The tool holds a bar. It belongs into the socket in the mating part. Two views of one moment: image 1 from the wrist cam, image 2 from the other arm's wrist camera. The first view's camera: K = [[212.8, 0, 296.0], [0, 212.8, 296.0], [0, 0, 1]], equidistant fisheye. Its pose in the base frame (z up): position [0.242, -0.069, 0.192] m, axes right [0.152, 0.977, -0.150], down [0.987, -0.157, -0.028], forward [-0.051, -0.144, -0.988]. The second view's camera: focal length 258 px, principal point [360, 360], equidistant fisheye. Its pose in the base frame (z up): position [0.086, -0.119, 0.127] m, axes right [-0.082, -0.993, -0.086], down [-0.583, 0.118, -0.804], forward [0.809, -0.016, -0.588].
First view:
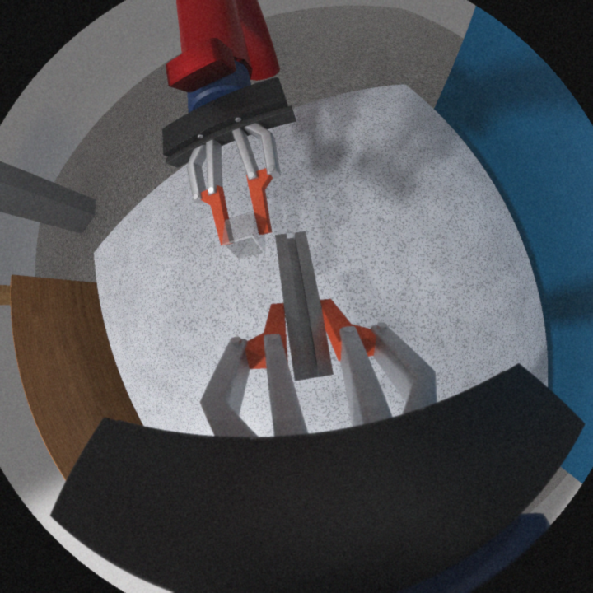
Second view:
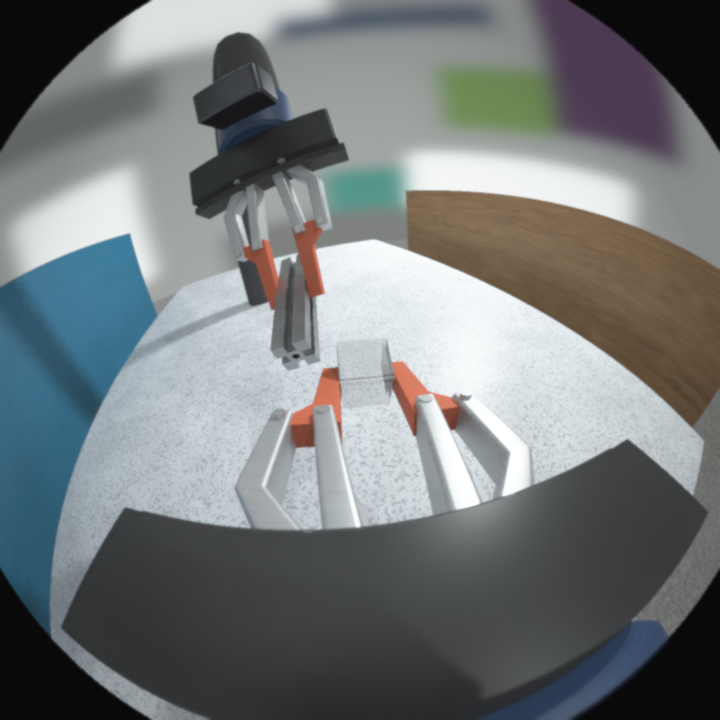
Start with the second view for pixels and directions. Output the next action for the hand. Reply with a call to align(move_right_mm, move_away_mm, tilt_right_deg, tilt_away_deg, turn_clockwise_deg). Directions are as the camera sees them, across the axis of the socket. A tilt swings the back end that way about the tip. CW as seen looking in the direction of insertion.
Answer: align(34.2, -3.6, 3, -1, -15)
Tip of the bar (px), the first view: [290, 241]
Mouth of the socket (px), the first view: [244, 248]
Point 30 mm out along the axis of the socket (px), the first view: [244, 286]
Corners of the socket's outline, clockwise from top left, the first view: [225, 245], [251, 237], [263, 252], [238, 259]
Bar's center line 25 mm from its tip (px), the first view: [295, 273]
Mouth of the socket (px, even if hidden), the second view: [361, 354]
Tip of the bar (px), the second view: [295, 356]
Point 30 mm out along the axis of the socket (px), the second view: [356, 313]
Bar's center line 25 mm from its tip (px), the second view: [296, 323]
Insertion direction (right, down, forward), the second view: [0.11, 0.81, -0.58]
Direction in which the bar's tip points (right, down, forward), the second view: [0.15, 0.79, -0.59]
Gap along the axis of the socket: 3 mm
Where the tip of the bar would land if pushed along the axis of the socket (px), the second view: [295, 361]
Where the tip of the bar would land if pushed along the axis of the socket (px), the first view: [290, 238]

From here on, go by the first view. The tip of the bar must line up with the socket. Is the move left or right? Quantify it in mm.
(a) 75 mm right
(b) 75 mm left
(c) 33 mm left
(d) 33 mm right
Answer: c
